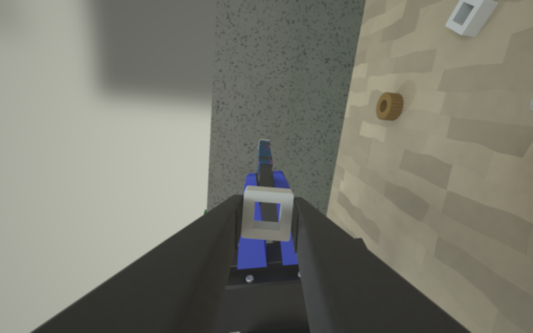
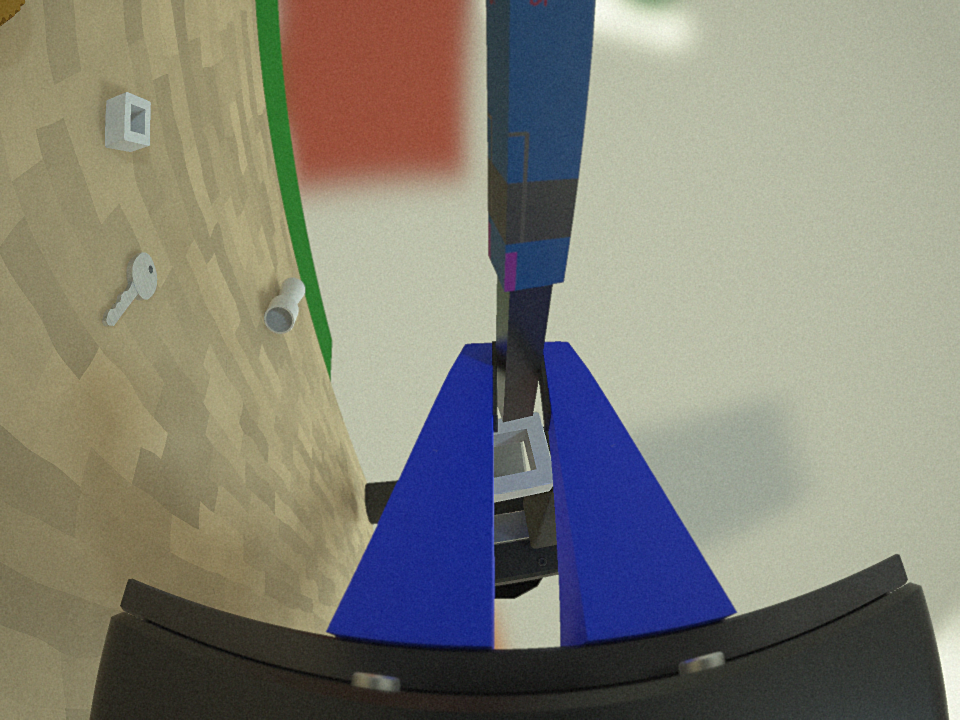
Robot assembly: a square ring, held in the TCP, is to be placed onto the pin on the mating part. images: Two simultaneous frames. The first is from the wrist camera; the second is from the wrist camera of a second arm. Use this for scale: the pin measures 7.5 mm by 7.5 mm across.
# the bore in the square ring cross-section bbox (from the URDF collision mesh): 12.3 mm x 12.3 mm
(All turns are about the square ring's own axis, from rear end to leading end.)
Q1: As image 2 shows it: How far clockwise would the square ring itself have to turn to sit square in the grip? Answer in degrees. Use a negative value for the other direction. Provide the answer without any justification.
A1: 2
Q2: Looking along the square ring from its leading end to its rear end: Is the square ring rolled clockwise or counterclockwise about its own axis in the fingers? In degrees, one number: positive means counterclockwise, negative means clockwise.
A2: 2
